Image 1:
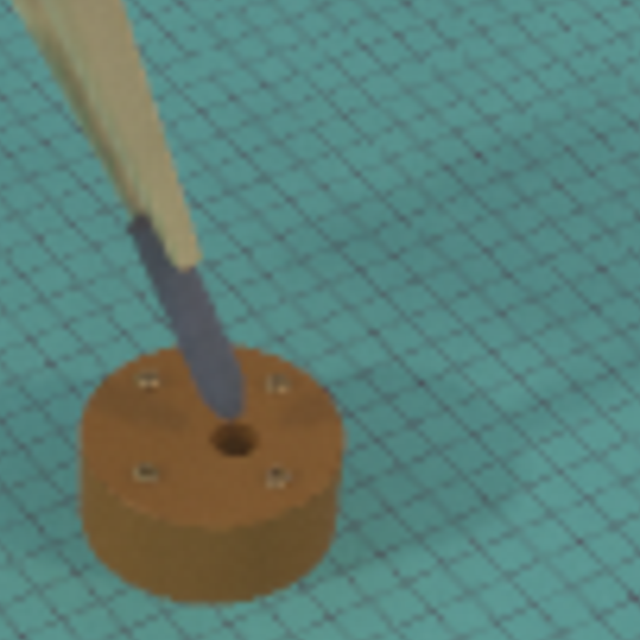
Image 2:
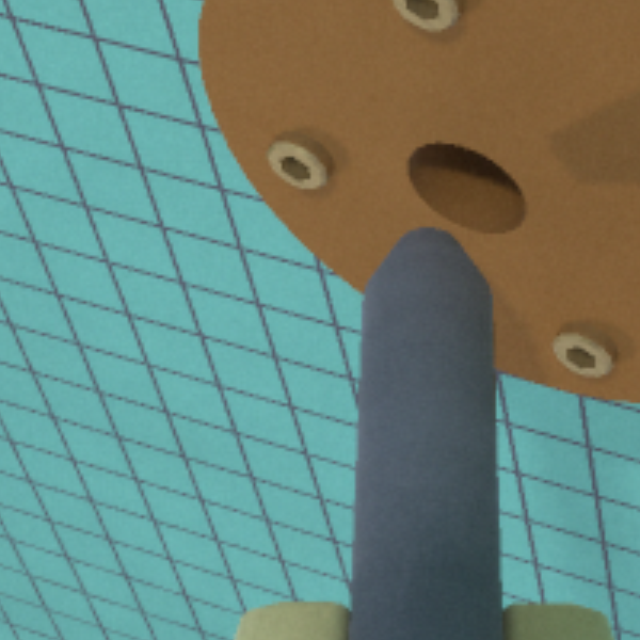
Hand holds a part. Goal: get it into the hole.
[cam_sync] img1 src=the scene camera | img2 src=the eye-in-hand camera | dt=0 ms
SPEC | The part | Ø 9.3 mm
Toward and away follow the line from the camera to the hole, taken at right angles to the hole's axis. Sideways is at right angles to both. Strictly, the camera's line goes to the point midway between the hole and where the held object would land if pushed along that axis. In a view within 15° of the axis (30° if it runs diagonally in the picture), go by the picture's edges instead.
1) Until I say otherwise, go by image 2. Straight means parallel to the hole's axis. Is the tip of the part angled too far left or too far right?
Too far left
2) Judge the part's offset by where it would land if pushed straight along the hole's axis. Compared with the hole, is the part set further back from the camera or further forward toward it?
Further forward
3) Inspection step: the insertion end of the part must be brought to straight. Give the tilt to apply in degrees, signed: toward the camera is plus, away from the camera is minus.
23°
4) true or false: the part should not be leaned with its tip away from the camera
true
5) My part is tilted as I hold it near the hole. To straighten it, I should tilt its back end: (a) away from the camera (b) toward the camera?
a
